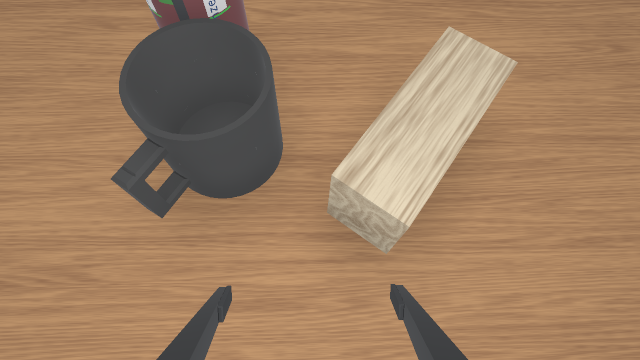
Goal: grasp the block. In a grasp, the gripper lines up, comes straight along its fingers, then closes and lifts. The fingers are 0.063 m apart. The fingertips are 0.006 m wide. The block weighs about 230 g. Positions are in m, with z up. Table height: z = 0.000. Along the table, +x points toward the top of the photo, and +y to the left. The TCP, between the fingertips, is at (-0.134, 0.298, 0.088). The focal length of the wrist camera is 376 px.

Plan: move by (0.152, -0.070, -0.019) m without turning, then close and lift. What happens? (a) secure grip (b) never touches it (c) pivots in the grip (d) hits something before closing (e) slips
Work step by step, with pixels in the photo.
Open fingertips: (376, 37) and (479, 37)
Their height above the table: 0.068 m
Way in: clear.
Between the pads: nothing. They close 0.004 m short of it.
Answer: b
